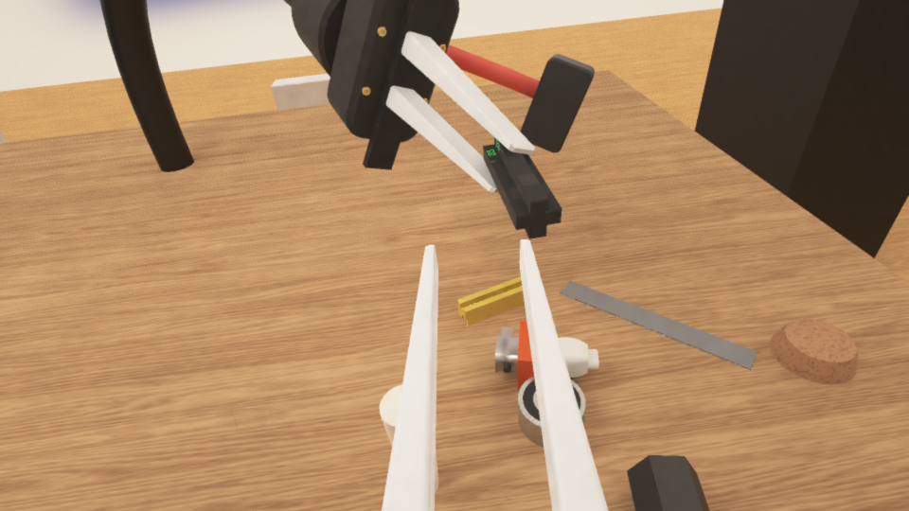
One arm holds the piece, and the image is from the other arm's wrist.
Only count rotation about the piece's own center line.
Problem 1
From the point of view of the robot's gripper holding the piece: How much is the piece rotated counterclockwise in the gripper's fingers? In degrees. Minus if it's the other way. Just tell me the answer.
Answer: -25.4
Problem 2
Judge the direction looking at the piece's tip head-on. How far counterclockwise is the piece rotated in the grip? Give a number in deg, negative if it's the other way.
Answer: 25.4
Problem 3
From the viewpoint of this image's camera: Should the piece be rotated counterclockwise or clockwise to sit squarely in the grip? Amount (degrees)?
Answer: clockwise, 25.4°
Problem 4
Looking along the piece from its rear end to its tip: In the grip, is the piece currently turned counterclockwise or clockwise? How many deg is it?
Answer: clockwise, 25.4°
